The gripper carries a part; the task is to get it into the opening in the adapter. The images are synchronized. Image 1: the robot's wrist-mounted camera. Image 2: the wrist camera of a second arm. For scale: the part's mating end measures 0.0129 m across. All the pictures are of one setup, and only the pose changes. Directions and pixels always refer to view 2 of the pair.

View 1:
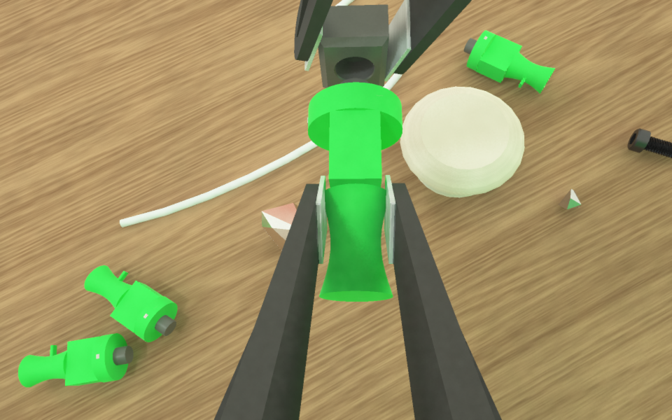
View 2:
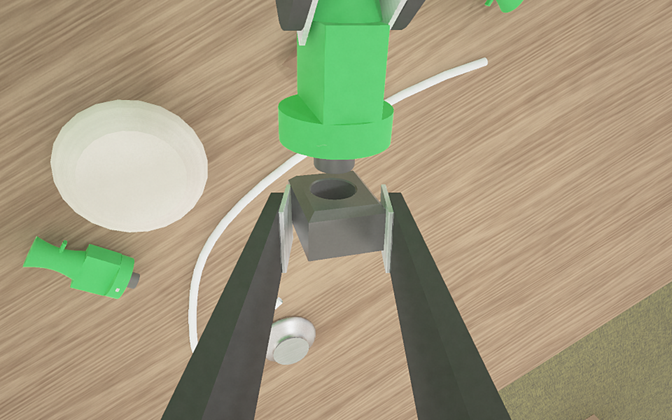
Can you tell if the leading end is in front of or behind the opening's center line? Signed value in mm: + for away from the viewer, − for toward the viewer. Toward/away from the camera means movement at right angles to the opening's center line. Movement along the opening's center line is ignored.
0

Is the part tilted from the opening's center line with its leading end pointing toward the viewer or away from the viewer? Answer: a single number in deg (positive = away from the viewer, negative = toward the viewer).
0
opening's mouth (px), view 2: (333, 188)
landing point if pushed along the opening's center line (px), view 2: (333, 188)
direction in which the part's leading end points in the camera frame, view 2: [-0.03, 0.87, 0.49]
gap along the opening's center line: 8 mm

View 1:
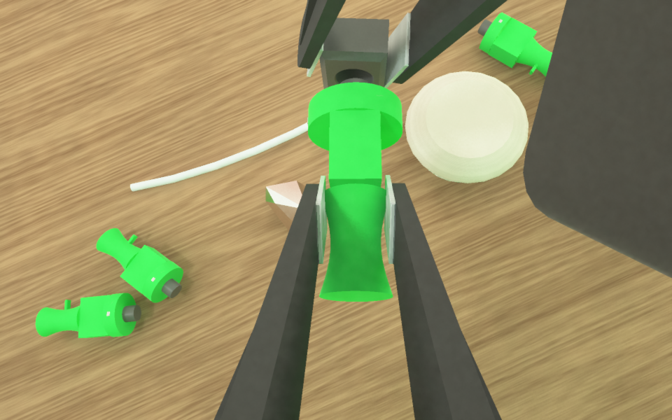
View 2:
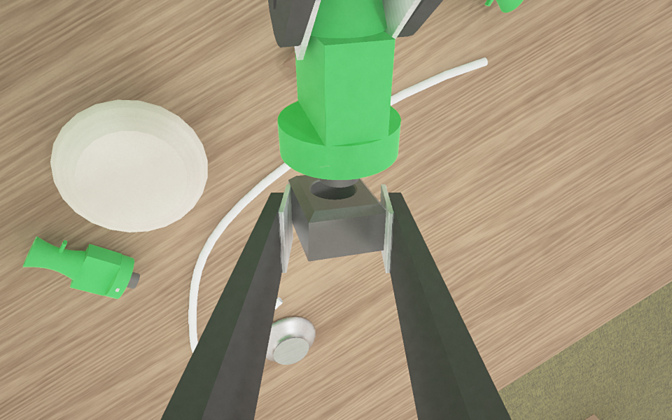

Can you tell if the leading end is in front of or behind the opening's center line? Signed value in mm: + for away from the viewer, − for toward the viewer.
-7

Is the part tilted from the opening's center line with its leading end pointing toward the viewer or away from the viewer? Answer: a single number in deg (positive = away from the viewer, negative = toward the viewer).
6
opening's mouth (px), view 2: (333, 188)
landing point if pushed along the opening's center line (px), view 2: (338, 199)
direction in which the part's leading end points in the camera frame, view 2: [0.00, 0.81, 0.59]
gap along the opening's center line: 8 mm

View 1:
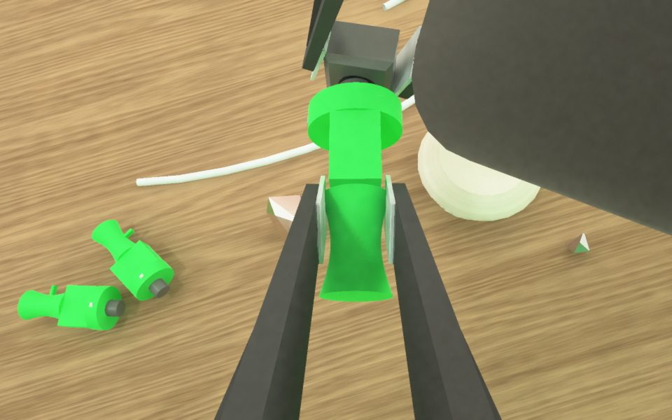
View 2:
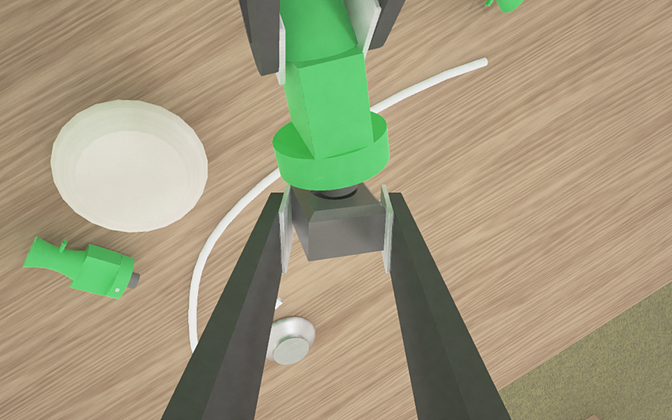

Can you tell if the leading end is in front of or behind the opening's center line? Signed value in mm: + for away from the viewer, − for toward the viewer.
-2

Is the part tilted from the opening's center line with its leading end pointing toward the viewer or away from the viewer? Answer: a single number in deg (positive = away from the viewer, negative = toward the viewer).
5
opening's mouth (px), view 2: (333, 188)
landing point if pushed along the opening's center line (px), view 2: (338, 191)
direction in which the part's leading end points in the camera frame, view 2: [0.15, 0.82, 0.55]
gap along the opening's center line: 2 mm

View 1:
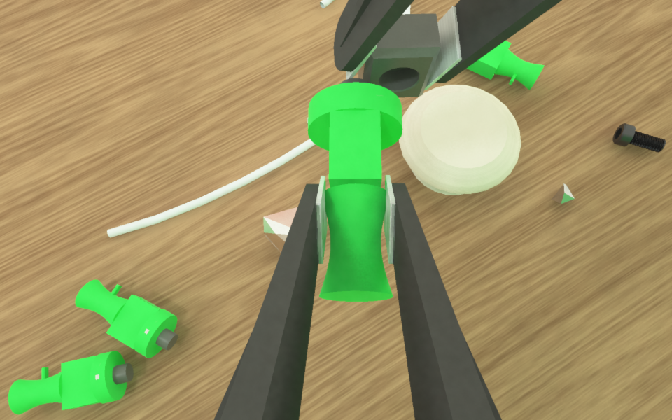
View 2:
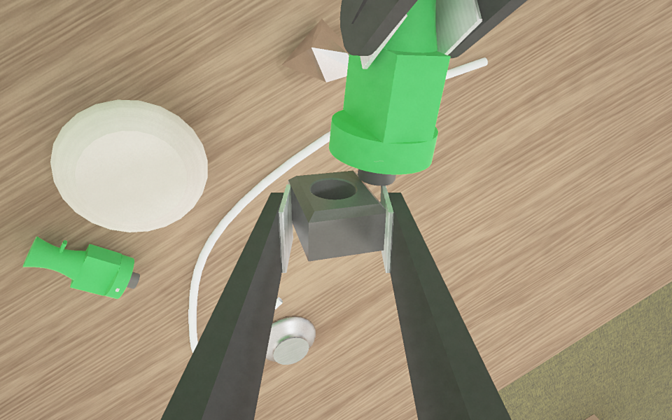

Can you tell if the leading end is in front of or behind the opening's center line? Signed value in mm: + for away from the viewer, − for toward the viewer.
9
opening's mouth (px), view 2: (333, 188)
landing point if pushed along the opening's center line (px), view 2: (376, 179)
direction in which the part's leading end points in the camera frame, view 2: [-0.10, 0.87, 0.49]
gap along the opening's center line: 1 mm

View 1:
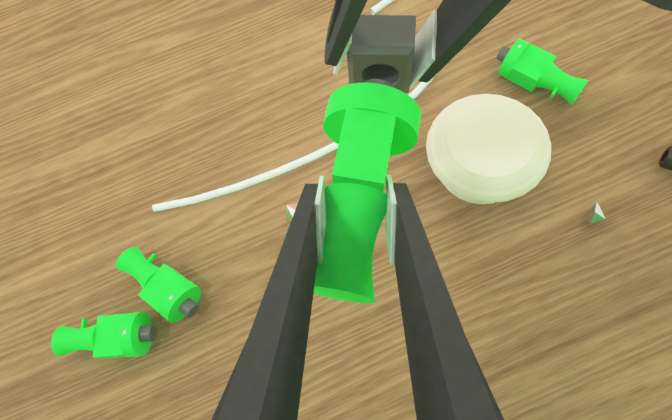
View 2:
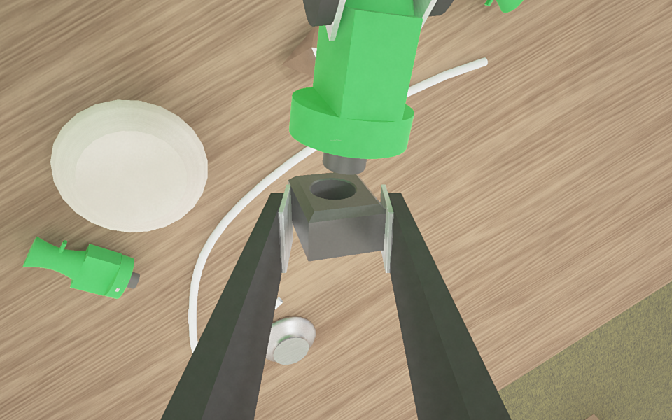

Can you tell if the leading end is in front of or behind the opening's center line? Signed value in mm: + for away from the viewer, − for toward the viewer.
-8

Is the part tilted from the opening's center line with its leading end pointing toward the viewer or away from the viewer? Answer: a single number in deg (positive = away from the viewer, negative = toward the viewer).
-2
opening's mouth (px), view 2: (333, 188)
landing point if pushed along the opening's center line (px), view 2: (342, 200)
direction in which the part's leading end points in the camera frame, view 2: [-0.13, 0.88, 0.46]
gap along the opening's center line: 11 mm
